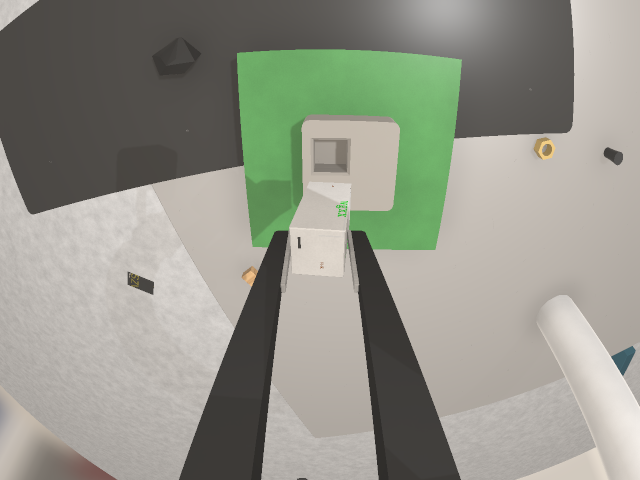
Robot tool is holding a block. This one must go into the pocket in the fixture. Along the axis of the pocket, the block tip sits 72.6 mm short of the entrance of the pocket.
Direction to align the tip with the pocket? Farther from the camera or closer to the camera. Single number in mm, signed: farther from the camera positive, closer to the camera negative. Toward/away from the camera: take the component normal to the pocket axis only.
-4
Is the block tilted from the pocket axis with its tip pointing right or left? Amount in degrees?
5° right
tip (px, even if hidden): x=330, y=201
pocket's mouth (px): x=330, y=157
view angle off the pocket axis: 17°
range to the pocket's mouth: 25.8 cm
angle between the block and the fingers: 7°
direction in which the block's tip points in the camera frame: [0.12, -0.47, 0.87]
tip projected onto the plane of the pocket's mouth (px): x=330, y=162
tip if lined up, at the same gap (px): x=329, y=194
